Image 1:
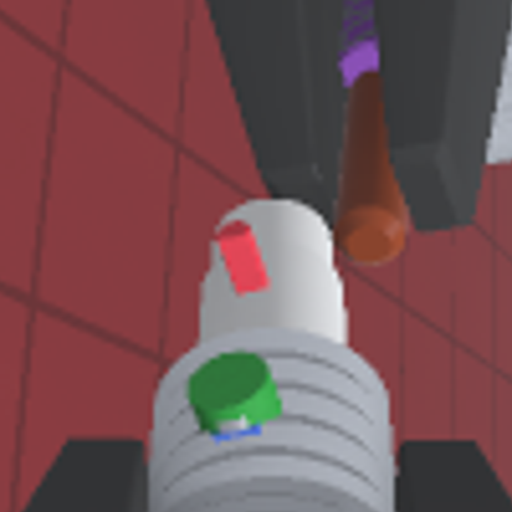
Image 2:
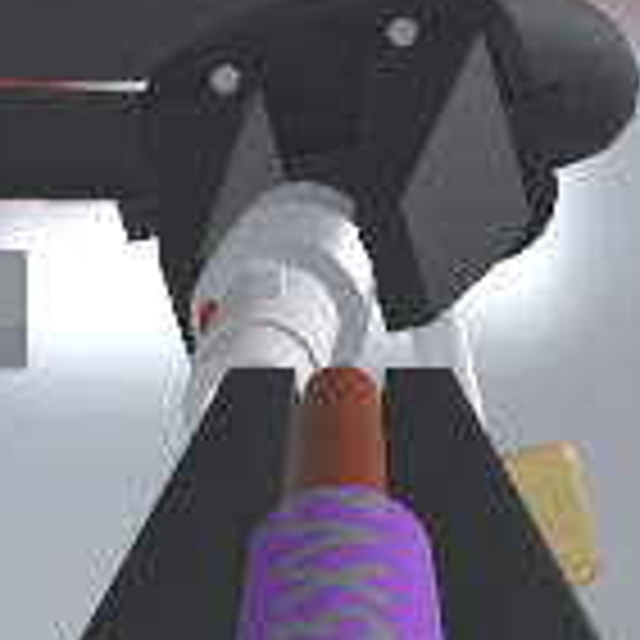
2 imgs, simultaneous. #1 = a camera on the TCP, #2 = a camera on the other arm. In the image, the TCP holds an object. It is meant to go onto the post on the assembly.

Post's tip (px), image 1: (368, 244)
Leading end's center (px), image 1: (272, 245)
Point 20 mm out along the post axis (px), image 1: (359, 367)
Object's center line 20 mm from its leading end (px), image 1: (272, 368)
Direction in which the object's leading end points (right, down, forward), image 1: [-0.02, -0.44, 0.90]
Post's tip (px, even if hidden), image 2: (340, 395)
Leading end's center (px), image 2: (241, 413)
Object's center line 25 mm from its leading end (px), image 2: (276, 326)
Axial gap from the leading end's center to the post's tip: 0.7 mm
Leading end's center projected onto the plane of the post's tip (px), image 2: (241, 415)
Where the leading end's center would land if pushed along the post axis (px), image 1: (273, 241)
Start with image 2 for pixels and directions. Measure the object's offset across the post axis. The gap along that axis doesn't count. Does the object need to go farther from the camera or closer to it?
Closer to the camera, by 3.3 mm.
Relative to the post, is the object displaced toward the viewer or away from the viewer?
Away from the viewer
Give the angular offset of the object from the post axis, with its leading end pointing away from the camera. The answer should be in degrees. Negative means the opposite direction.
2
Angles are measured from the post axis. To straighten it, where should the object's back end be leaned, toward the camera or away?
It should be leaned away from the camera.
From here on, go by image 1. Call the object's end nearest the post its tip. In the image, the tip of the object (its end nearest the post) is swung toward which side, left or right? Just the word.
left
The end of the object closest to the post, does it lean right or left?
It leans left.
